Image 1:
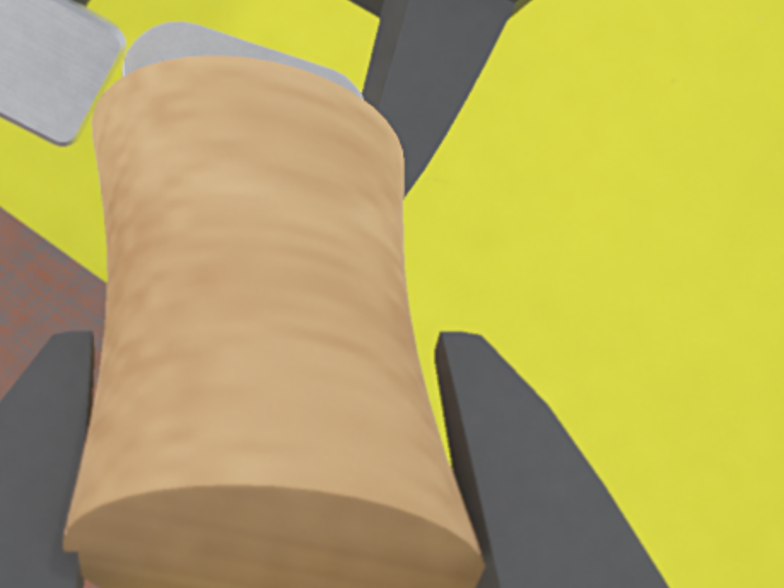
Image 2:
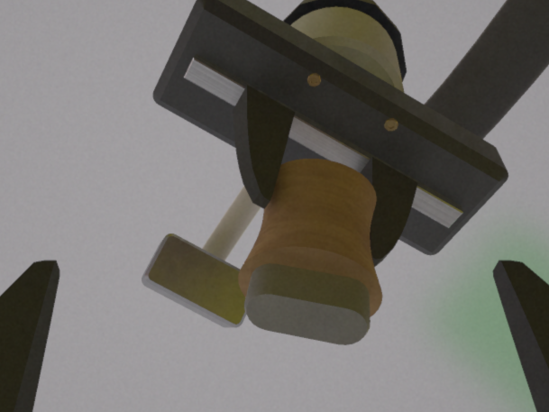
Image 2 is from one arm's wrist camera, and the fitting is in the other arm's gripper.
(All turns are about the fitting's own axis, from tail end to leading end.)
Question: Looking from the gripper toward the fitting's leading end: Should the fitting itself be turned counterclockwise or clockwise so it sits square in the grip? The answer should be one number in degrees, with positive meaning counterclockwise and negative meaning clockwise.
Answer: 22
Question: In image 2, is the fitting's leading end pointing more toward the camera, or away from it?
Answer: toward
